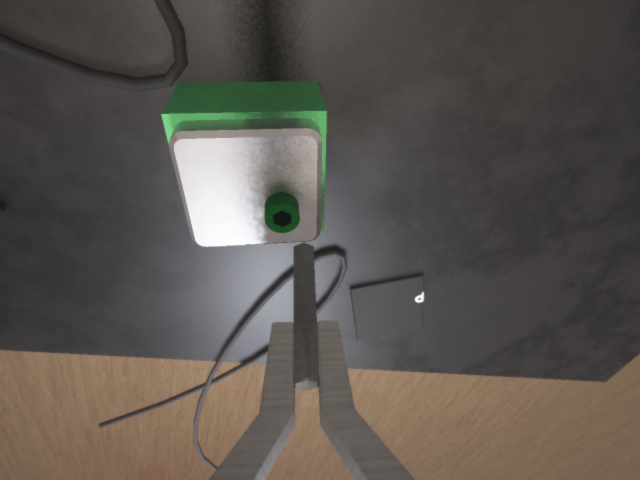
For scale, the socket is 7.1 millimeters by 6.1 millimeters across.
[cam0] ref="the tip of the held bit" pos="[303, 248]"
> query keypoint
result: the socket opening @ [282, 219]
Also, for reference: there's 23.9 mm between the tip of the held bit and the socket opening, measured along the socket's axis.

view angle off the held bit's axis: 50 deg
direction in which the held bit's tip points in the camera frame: [-0.06, -0.77, 0.64]
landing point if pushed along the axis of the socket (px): [298, 203]
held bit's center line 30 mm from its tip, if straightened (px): [312, 332]
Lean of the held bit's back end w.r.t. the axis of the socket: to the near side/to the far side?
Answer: far side
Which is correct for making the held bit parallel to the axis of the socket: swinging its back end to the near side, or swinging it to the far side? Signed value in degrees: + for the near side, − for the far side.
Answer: 11
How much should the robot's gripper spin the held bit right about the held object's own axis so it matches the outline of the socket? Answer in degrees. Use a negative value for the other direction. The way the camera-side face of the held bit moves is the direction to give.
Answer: 0
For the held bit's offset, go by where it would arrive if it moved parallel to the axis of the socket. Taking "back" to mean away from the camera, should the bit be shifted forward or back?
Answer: back
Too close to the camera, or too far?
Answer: Too close.
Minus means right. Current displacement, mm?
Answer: -5.9 mm
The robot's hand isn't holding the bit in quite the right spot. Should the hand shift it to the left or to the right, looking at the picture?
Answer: It should shift it to the left.
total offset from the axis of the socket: 8.3 mm
